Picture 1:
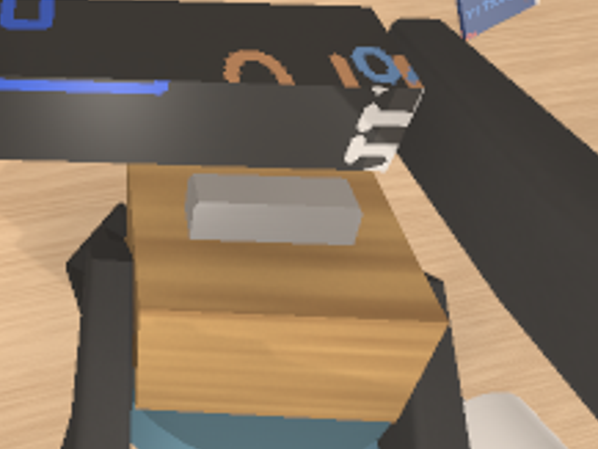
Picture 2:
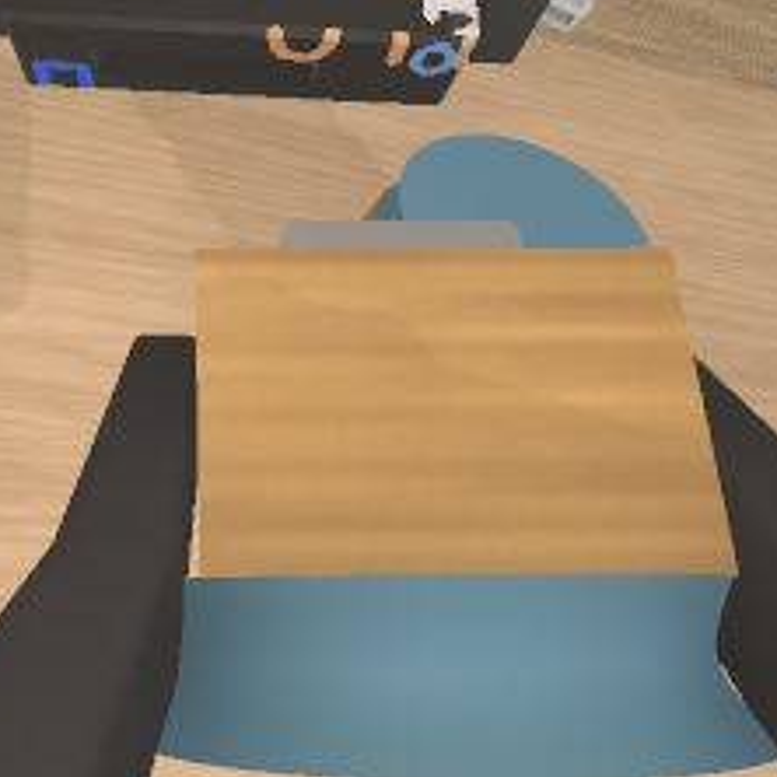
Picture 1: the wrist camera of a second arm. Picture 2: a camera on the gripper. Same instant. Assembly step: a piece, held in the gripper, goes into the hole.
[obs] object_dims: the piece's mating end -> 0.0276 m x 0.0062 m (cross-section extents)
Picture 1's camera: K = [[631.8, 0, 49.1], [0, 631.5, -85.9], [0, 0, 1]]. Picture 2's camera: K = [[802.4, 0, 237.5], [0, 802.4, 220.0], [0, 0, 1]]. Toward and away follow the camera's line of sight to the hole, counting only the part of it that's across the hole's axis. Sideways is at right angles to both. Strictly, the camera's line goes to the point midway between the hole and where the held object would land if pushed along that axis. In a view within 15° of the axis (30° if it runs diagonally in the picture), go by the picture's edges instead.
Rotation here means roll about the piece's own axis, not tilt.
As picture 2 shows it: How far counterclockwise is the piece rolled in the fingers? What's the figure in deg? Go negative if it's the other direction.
0
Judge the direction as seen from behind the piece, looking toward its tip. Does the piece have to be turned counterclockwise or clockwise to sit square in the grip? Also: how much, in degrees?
0°
